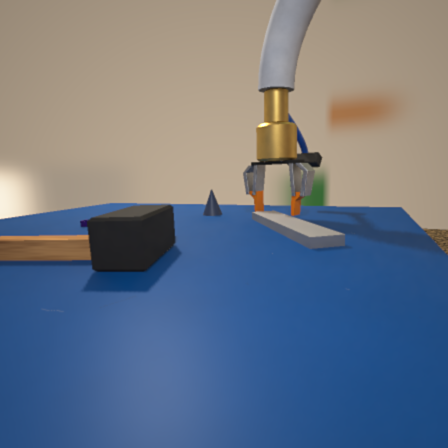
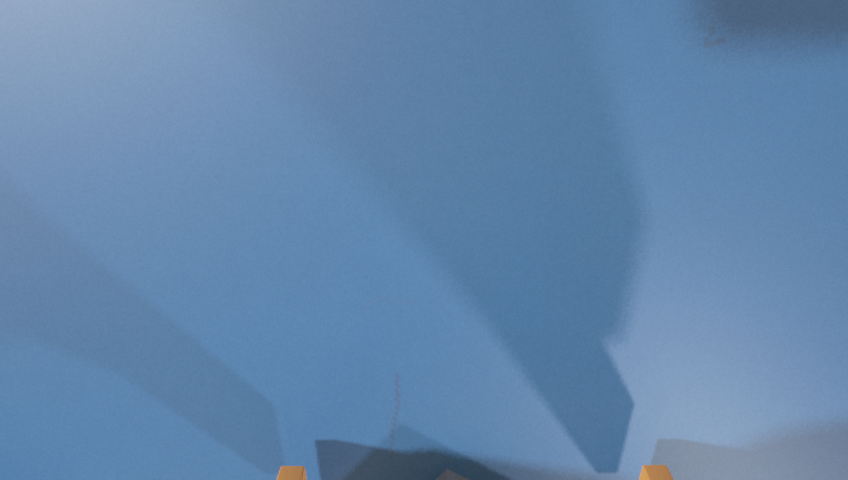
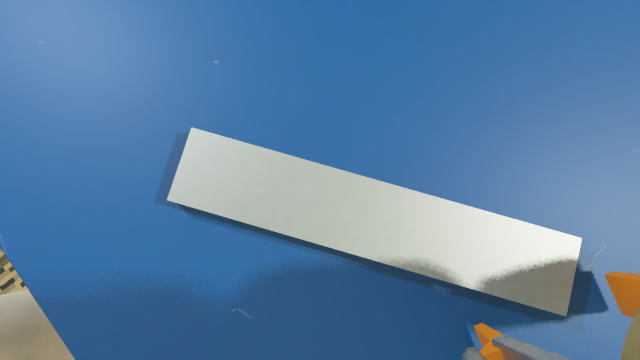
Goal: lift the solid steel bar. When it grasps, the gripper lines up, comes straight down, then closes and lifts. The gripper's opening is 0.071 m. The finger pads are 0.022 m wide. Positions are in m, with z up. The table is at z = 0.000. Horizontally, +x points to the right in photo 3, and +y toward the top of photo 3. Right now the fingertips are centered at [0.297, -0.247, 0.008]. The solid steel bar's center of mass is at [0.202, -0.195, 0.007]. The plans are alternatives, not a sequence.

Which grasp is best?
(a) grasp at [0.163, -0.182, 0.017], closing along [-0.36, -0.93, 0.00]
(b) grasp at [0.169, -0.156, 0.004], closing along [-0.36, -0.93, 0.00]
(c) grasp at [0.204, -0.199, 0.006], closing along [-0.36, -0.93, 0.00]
(c)

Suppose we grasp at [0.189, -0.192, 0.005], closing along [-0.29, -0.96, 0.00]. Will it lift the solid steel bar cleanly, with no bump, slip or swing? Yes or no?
Yes
